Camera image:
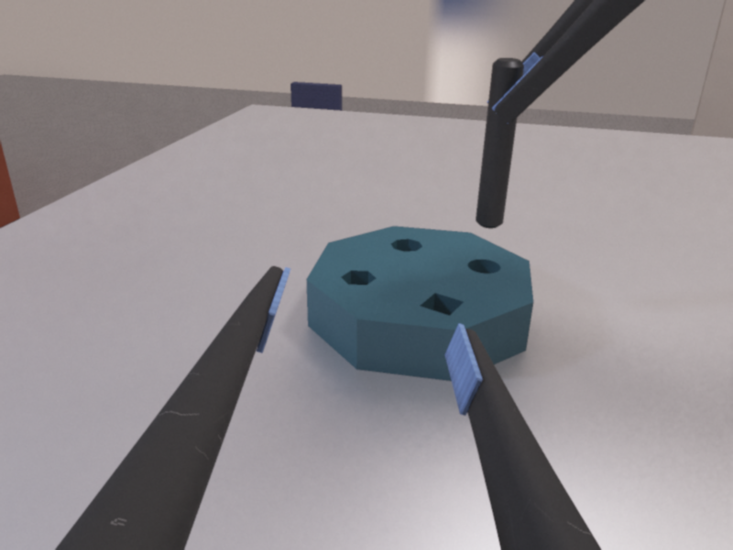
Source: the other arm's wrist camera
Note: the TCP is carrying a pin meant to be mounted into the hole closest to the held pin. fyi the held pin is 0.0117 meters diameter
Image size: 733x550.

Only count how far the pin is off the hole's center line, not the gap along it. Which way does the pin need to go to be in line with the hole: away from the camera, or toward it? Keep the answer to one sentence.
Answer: It needs to go away from the camera.

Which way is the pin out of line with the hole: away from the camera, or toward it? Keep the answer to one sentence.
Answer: It is out of line toward the camera.

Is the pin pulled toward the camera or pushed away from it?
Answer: pulled

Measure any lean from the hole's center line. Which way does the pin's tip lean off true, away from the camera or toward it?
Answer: Away
